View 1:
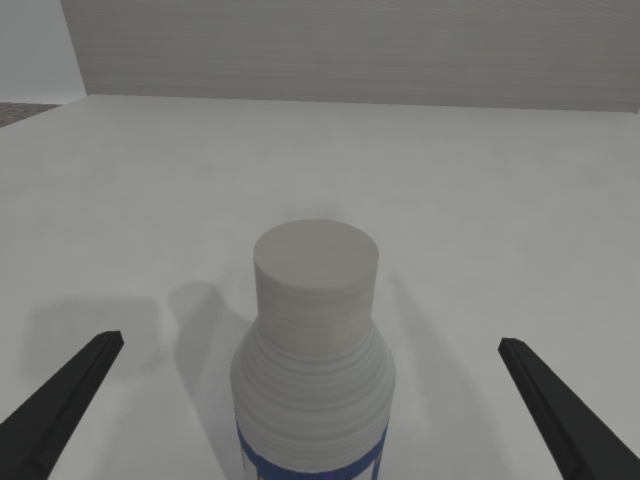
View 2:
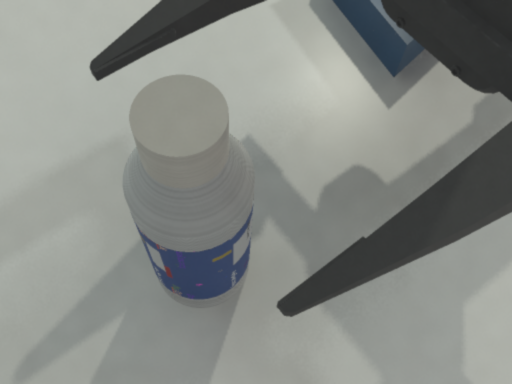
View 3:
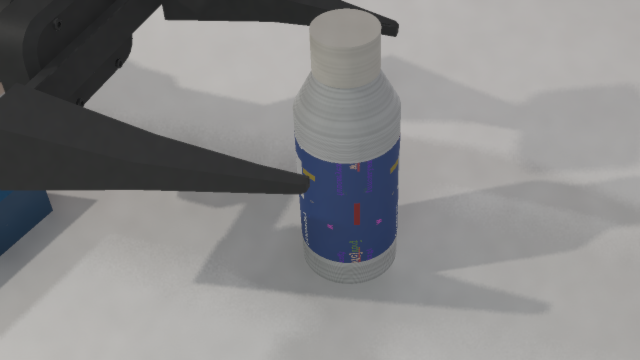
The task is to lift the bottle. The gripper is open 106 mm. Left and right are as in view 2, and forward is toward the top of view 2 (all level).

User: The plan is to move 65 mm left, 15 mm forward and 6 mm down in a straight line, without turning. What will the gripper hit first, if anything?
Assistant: The bottle
